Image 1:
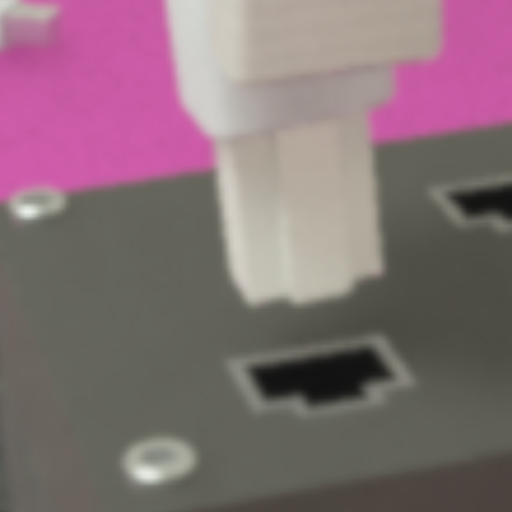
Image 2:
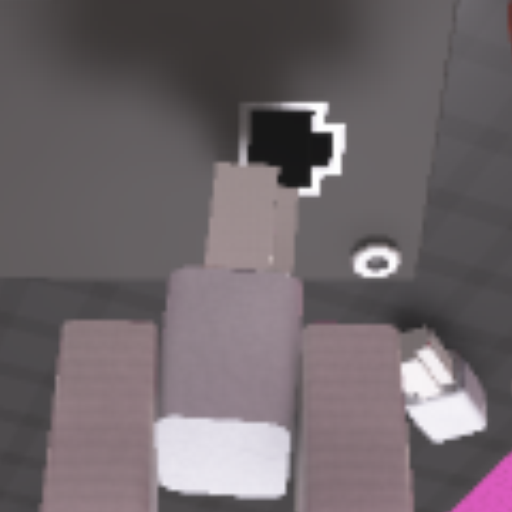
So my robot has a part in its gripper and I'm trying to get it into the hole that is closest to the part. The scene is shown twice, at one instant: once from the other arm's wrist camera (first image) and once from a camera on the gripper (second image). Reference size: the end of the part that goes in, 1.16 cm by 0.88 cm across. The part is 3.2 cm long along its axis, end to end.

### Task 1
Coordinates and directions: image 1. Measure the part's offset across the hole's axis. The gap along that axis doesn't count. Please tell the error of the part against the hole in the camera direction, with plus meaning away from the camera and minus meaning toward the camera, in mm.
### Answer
+3.6 mm
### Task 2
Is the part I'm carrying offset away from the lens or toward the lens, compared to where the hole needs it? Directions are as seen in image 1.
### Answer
It's offset away from the lens.
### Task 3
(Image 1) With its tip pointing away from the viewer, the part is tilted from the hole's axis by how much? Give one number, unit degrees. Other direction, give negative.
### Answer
-2
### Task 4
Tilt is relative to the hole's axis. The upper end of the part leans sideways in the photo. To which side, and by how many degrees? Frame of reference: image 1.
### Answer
Left, 5°
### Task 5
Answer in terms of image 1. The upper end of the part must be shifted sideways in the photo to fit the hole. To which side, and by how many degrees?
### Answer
Right, 5°
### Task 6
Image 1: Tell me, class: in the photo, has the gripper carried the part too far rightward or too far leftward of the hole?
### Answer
It has carried it too far leftward.
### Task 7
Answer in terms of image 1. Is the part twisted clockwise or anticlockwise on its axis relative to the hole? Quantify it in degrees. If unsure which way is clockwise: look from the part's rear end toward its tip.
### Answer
Clockwise, 1°
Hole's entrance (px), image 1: (319, 373)
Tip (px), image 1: (306, 276)
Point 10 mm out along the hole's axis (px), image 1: (319, 266)
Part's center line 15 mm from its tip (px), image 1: (286, 102)
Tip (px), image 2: (246, 197)
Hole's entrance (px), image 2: (280, 149)
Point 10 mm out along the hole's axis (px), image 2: (281, 214)
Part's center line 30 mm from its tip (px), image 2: (224, 439)
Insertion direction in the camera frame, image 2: [0.02, -0.75, 0.66]
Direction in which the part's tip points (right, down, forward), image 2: [0.09, -0.80, 0.60]
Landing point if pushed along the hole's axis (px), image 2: (247, 149)
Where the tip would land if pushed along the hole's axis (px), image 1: (307, 354)
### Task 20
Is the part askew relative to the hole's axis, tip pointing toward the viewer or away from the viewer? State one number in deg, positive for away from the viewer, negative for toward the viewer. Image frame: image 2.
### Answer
-4
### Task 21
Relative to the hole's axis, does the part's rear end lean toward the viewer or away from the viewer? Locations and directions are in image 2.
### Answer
Away
